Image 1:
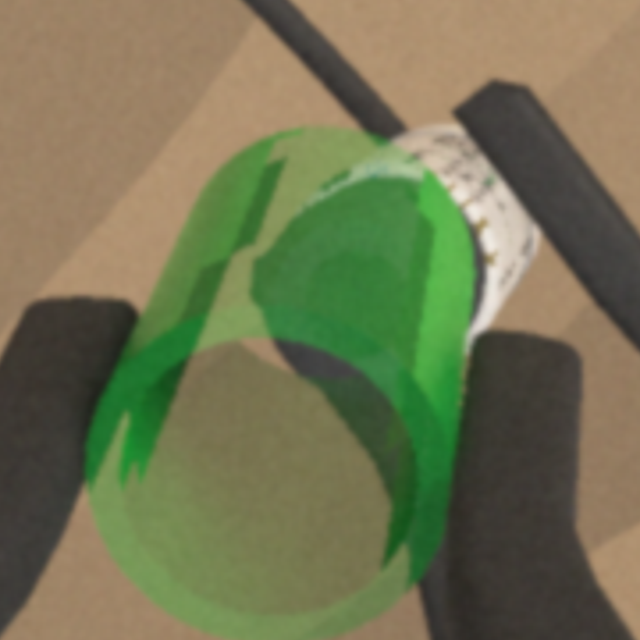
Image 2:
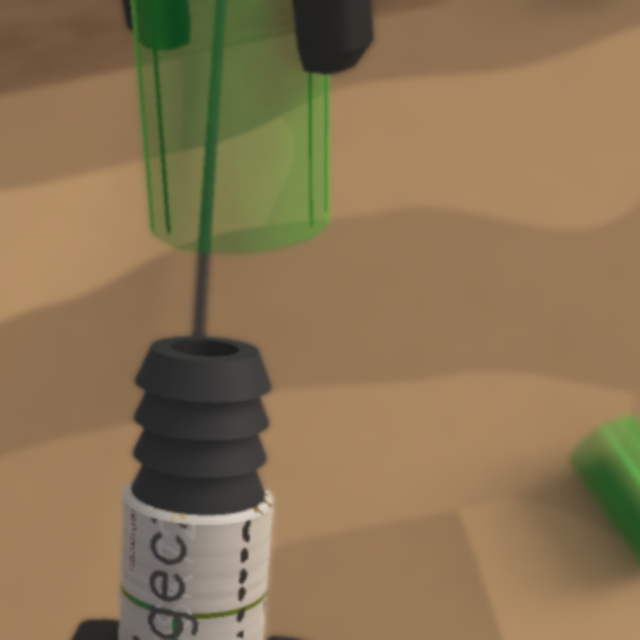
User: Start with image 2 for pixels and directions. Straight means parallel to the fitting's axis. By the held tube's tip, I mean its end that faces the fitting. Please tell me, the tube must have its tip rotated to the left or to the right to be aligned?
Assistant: To the left.
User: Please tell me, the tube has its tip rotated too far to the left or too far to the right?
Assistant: Too far to the right.
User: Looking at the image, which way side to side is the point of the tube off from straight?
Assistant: Right
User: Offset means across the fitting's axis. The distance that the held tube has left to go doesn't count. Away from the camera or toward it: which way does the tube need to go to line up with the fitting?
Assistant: toward
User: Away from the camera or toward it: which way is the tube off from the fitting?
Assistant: away
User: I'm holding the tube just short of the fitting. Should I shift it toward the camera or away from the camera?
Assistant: I should shift it toward the camera.
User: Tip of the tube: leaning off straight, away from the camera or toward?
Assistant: Away
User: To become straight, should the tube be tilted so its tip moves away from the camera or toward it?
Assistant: It should be tilted so its tip moves toward the camera.
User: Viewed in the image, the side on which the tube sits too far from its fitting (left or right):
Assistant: Right
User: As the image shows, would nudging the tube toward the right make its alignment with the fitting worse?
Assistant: Yes
